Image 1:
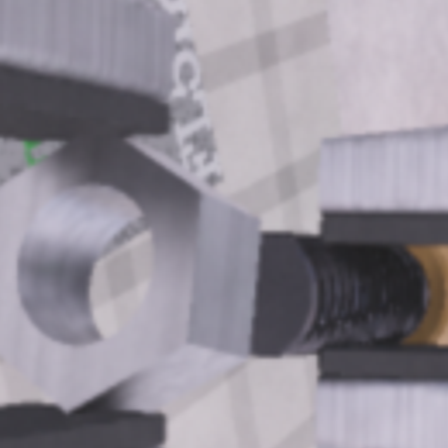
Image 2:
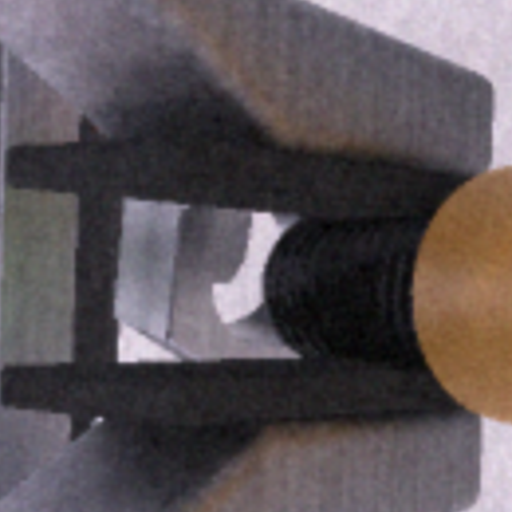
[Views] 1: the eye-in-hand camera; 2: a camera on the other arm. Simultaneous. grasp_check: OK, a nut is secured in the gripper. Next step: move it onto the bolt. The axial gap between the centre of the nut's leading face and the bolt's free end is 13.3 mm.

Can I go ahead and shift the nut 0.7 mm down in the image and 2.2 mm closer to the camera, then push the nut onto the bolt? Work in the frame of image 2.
Not yet. Swing the nut's back end 9 degrees down in the image and 5 degrees farther from the camera, pivoting on its leading end. Then make that move, and guide it straight on.
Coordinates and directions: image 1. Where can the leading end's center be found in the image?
(152, 286)
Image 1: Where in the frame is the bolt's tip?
(260, 294)
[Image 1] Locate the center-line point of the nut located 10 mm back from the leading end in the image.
(84, 265)
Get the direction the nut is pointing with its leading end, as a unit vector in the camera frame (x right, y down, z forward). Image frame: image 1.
[0.44, 0.15, 0.89]
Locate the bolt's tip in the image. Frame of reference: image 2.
(329, 287)
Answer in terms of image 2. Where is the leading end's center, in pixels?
(279, 277)
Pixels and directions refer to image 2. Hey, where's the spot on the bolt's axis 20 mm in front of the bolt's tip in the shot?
(221, 283)
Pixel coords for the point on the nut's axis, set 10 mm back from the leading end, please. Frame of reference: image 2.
(222, 257)
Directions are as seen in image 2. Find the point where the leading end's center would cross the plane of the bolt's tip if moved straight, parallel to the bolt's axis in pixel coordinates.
(355, 279)
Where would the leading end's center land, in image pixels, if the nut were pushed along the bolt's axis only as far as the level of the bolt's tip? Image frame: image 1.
(239, 286)
